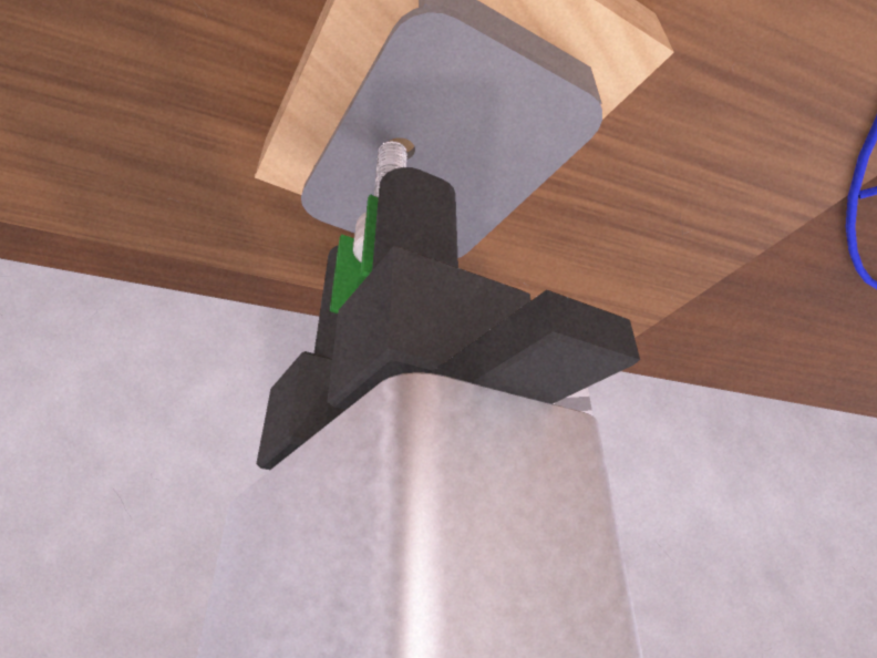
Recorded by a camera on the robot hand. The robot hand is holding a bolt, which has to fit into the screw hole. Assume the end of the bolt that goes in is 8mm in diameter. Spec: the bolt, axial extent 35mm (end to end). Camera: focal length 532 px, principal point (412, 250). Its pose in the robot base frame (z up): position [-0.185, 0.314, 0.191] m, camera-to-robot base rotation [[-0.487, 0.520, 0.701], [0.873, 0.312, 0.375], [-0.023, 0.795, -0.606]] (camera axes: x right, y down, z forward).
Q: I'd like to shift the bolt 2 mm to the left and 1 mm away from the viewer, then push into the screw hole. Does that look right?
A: Not yet. That move goes the wrong way. Move the bolt 2 mm to the right and 1 mm away from the viewer. Then guide it straight in.

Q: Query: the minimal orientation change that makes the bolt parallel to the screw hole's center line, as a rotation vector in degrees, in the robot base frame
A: [0, 0, 0]

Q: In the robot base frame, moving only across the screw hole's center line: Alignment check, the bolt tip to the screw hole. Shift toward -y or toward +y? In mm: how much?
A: +y, 2 mm

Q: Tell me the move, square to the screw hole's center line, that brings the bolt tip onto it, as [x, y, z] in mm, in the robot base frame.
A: [-0.4, 2.0, 0.0]
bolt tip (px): (392, 151)
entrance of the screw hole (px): (400, 149)
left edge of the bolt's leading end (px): (378, 150)
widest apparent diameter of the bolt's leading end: 28 px
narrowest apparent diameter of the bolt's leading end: 21 px
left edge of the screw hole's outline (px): (384, 148)
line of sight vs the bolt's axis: 42°
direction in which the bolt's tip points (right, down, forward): [0.02, -0.80, 0.61]
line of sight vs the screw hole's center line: 42°
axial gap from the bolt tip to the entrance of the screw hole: 2 mm
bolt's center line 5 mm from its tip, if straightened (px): (391, 164)
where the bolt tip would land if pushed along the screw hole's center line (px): (392, 147)
